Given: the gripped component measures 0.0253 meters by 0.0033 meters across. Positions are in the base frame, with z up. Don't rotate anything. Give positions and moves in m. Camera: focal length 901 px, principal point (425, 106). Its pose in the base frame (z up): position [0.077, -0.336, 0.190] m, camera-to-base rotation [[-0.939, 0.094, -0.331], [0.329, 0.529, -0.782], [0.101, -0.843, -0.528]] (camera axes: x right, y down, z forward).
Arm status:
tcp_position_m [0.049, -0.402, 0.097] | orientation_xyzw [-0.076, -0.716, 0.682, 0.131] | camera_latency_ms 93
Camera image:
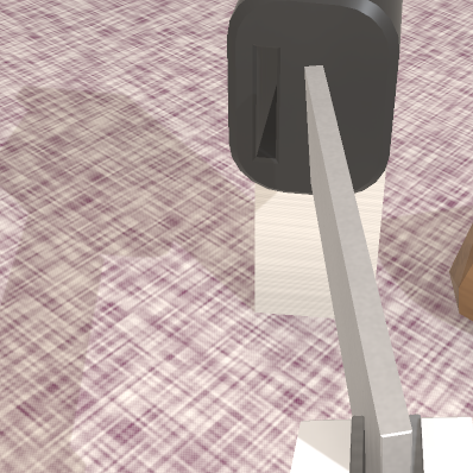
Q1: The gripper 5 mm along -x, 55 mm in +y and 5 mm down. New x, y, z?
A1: [0.044, -0.347, 0.092]
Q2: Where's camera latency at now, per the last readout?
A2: 93 ms
